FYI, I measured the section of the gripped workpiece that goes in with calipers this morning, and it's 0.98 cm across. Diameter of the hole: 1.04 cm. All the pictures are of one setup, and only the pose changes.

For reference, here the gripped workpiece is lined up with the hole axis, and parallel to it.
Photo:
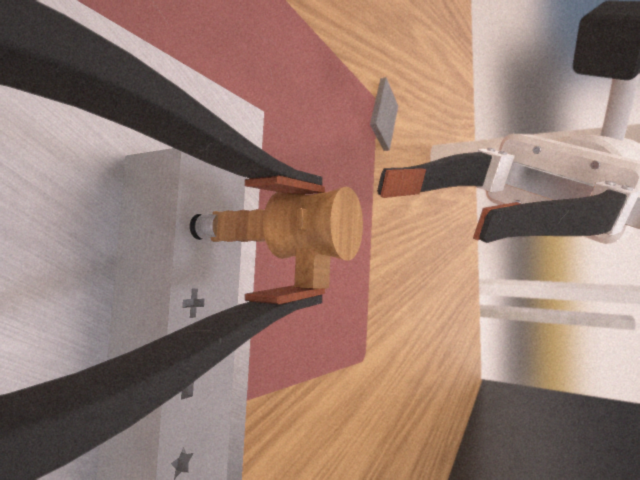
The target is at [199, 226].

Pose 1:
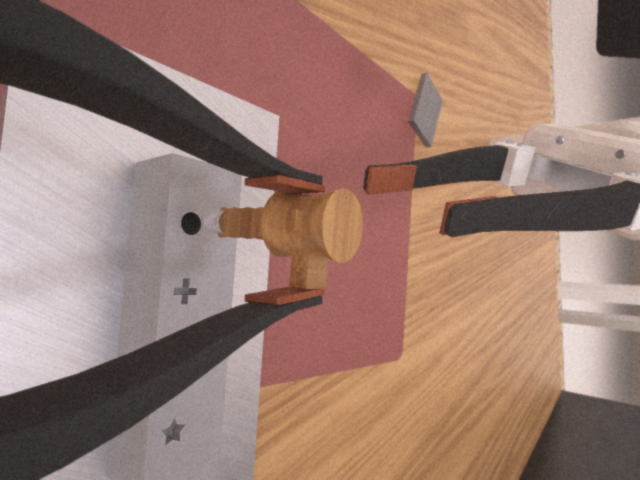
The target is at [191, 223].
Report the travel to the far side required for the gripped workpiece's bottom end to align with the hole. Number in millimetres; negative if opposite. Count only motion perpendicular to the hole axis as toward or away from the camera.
4

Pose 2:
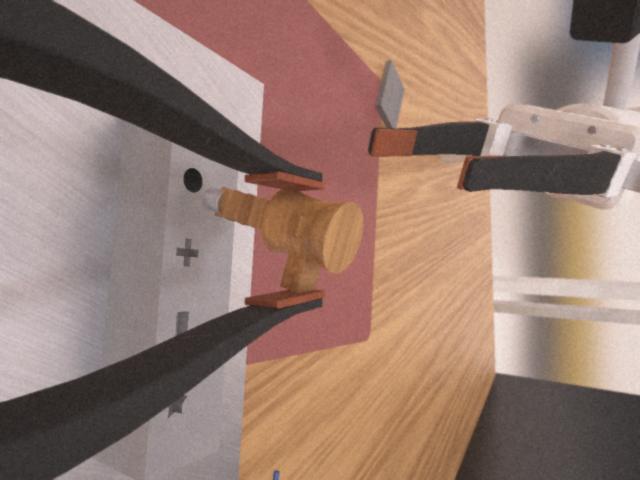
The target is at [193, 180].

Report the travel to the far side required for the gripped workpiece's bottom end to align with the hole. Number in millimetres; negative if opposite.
3

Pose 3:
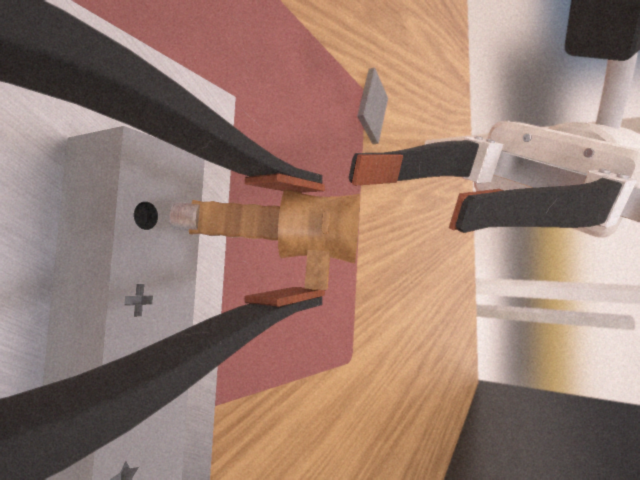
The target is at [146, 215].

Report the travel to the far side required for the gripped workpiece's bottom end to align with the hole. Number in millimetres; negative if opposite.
-2

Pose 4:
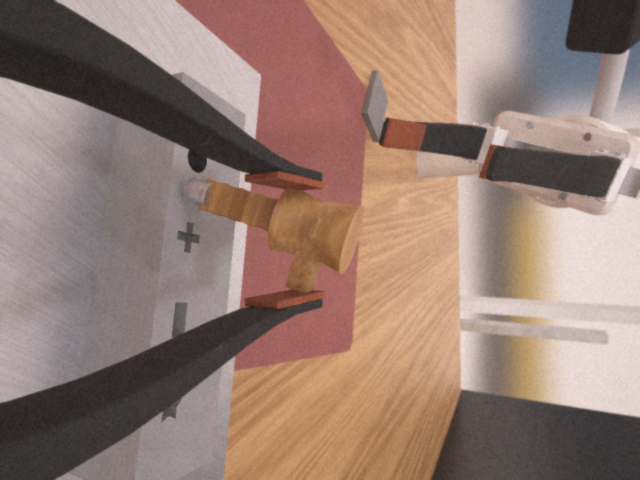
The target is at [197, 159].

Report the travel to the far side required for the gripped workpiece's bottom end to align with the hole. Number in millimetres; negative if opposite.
8

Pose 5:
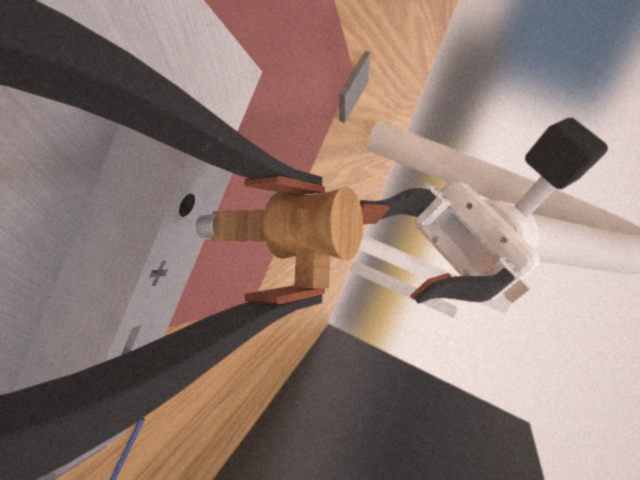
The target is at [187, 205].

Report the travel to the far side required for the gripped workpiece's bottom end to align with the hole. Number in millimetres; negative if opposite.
1

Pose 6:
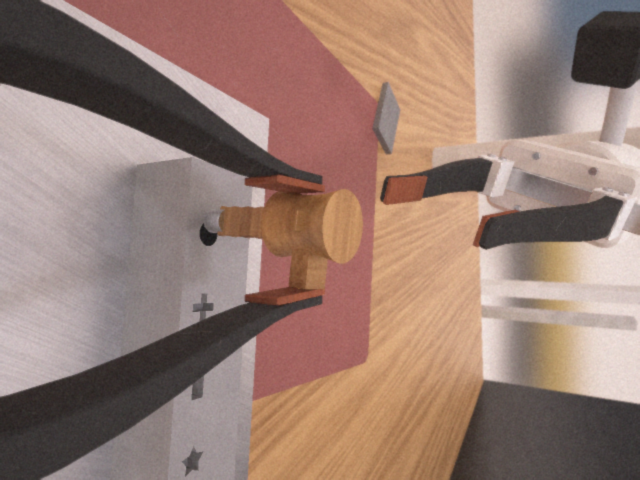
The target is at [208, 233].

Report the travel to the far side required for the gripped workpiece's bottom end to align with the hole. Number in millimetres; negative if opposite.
1

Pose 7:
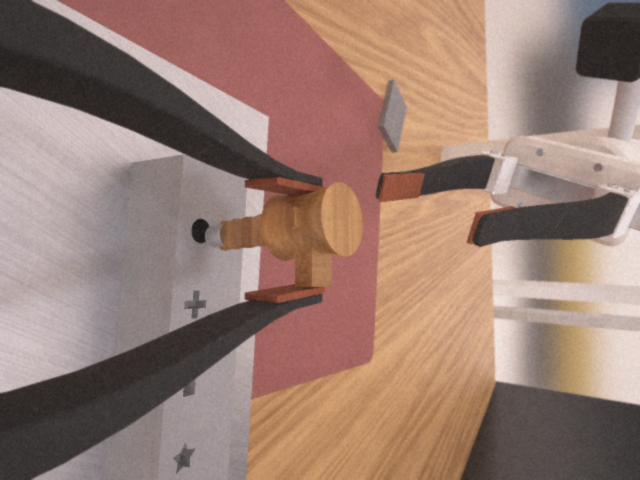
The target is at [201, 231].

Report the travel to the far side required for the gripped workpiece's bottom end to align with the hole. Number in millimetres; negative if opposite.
-1
